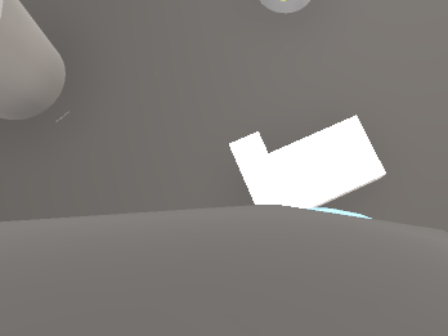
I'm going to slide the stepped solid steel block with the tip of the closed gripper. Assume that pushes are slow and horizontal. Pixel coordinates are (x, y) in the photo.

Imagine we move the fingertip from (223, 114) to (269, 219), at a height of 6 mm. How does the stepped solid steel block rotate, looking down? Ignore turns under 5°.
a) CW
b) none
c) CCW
c
